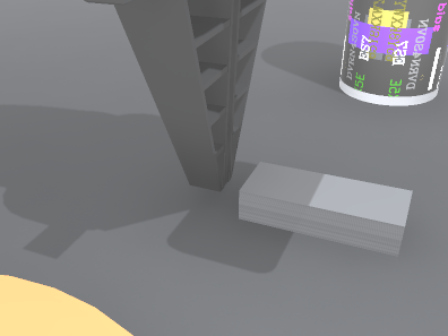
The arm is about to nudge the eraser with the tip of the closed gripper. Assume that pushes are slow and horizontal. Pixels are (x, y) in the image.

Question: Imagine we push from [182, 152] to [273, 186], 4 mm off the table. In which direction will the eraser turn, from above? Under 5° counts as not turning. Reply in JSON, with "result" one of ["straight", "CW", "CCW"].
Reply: {"result": "straight"}
